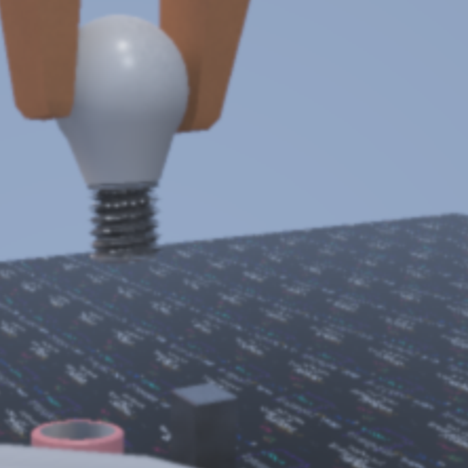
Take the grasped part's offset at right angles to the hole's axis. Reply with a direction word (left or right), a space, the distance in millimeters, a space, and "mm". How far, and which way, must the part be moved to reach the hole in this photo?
left 8 mm
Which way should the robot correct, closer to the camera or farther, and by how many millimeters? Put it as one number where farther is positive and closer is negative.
-6 mm
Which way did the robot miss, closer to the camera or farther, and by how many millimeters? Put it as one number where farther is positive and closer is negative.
+6 mm
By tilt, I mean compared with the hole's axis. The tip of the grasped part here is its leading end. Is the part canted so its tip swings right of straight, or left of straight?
Right
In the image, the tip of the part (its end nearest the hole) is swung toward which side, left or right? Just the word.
right
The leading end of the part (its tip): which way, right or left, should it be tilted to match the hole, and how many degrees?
Left, 3°
